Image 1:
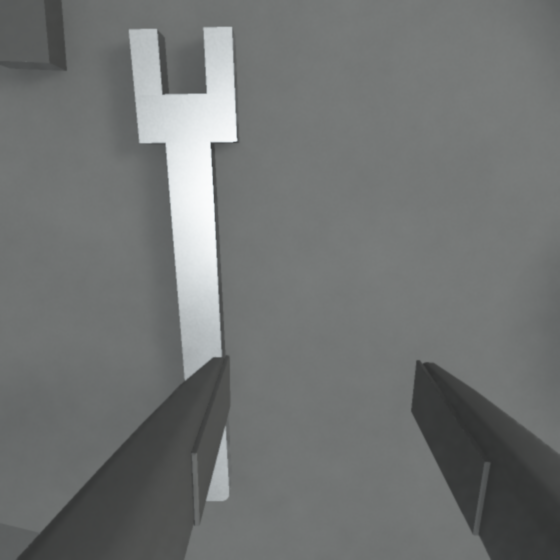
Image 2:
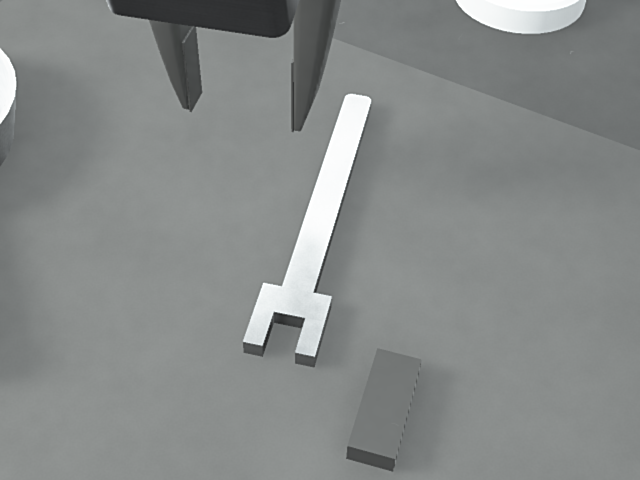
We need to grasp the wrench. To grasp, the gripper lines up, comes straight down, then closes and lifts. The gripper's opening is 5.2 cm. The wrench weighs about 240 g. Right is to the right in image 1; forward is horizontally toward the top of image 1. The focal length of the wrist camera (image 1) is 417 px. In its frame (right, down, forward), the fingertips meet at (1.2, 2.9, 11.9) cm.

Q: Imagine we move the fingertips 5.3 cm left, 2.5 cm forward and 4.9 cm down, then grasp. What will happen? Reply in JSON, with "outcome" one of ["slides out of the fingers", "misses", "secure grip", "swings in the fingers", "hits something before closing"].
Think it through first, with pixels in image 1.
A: Open fingertips: (108, 259) and (242, 262)
Their height above the table: 0.5 cm
Way in: clear.
The fingers overlap it by 0.4 cm from their tips.
Width at the pads: 1.5 cm
Once gripped, the pads press on it head-on.
Weight: about 240 g
Center of mass: (199, 274), 0.5 cm horizontally from the middle of where it's gripped
The pads can hold that.
Answer: {"outcome": "secure grip"}
